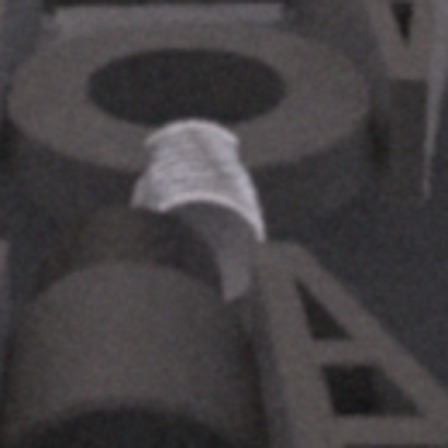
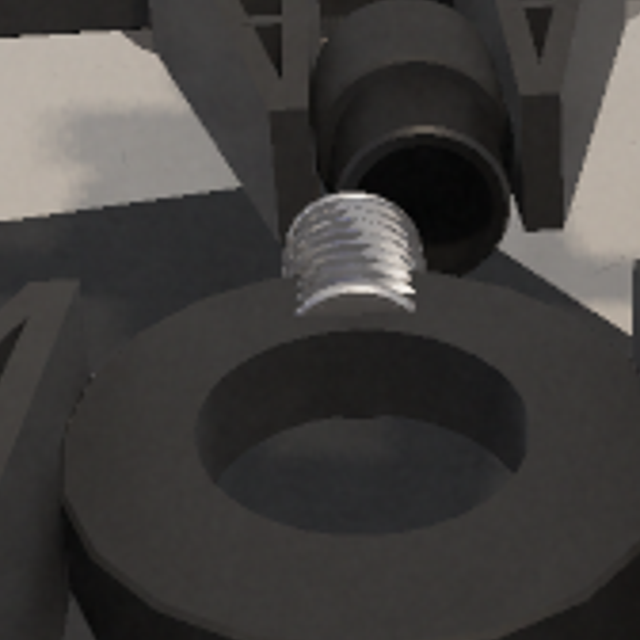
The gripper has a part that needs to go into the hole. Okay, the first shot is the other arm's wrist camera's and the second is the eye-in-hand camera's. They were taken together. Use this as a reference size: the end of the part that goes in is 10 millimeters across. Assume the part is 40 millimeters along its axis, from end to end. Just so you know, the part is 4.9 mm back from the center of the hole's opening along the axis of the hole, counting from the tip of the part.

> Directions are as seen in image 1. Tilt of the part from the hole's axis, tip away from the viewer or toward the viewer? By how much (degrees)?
0°
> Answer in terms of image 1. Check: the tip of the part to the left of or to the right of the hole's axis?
Right
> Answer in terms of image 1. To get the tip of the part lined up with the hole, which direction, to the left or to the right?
Left
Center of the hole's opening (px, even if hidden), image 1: (129, 284)
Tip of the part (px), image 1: (200, 253)
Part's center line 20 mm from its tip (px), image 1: (187, 135)
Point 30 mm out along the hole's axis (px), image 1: (127, 106)
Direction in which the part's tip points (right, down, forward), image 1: [-0.06, 0.30, -0.95]
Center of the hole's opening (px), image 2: (422, 209)
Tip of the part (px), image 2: (352, 251)
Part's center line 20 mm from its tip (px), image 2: (361, 426)
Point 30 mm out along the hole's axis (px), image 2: (460, 473)
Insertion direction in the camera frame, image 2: [0.04, -0.29, 0.96]
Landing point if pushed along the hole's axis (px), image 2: (350, 218)
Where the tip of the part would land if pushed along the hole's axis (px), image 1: (204, 289)
